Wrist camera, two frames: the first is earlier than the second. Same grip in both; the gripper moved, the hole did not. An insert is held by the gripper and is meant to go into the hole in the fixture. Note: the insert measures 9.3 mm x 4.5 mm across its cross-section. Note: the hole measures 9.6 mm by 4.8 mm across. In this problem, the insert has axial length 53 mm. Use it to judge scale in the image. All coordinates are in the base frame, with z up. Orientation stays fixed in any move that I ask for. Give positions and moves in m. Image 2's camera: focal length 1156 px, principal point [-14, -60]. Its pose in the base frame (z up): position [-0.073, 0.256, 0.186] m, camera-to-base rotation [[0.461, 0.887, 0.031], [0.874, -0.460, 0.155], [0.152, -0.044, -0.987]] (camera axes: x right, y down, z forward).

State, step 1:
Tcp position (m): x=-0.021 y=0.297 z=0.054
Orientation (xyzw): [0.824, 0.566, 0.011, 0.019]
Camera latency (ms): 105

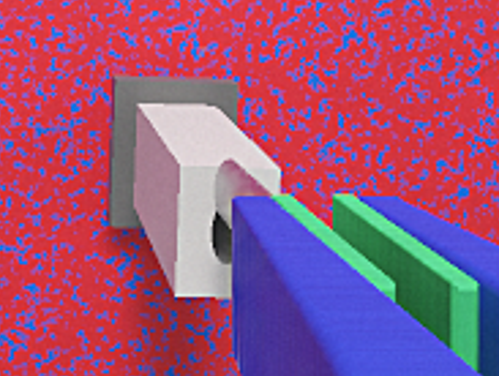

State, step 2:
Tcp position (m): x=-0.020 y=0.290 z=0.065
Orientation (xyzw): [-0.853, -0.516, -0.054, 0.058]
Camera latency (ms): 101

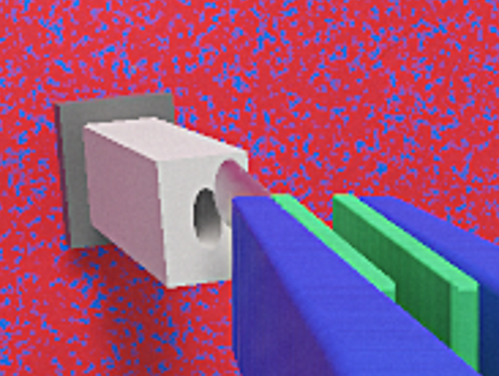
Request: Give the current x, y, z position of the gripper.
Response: x=-0.020 y=0.290 z=0.065
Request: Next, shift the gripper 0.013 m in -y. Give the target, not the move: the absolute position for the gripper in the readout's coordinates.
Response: x=-0.020 y=0.277 z=0.065
